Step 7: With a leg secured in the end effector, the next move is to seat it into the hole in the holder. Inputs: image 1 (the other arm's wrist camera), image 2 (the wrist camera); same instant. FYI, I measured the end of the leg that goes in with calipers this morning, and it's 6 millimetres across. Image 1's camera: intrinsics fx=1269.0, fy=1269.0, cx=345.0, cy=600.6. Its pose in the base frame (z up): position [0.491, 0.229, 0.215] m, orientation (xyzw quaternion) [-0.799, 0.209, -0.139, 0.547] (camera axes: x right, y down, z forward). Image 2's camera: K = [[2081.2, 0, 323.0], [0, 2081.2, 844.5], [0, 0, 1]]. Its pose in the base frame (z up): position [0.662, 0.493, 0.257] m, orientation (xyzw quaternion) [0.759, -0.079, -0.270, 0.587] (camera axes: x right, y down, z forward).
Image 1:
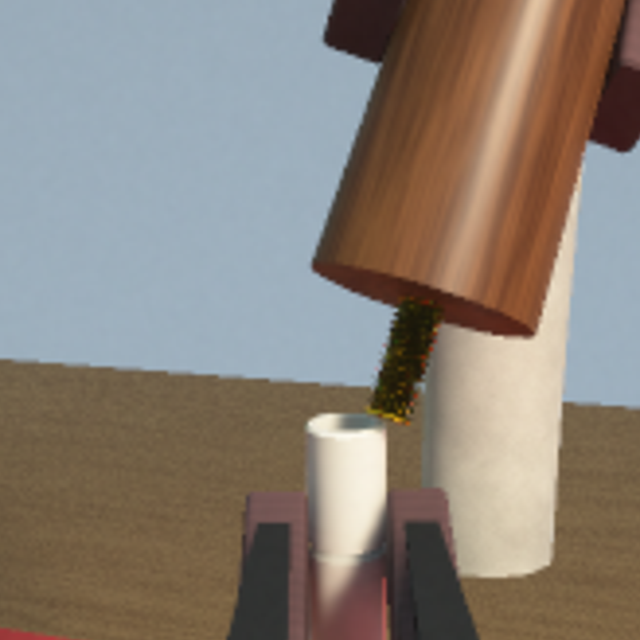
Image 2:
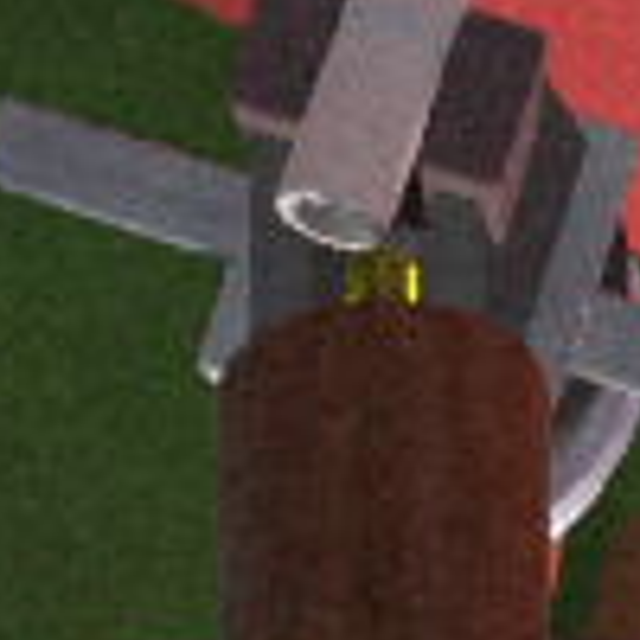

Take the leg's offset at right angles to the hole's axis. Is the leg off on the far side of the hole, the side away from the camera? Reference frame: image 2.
Yes
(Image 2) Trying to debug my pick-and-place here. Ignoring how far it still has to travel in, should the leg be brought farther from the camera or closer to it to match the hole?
Closer
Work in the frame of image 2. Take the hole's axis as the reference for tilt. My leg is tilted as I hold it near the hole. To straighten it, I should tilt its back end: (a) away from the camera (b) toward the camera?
a
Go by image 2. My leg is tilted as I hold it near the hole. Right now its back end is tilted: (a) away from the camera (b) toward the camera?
b
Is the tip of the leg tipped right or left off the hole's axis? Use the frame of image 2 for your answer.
Left
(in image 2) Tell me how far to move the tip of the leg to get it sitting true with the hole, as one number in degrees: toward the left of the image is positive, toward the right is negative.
-16°
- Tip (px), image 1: [387, 418]
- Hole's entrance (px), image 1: [345, 423]
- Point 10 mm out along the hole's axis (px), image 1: [344, 341]
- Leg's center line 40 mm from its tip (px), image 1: [490, 83]
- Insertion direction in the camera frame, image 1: [0.01, 0.91, 0.42]
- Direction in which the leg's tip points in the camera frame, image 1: [-0.29, 0.95, 0.11]
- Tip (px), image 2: [379, 267]
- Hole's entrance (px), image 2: [329, 222]
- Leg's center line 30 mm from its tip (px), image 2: [383, 574]
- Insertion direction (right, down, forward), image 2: [0.32, -0.94, 0.11]
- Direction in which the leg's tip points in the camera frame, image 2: [0.00, -0.92, 0.40]
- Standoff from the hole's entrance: 1.3 mm
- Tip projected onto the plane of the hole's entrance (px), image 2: [384, 253]
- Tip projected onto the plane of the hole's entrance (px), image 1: [387, 429]
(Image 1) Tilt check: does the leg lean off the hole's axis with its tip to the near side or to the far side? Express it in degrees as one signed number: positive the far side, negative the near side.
-18
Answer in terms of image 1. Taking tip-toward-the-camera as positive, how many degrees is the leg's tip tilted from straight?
18 degrees
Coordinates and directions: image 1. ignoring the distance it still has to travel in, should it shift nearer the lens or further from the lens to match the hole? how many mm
further from the lens, 2.7 mm
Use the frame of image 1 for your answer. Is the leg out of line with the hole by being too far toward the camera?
Yes
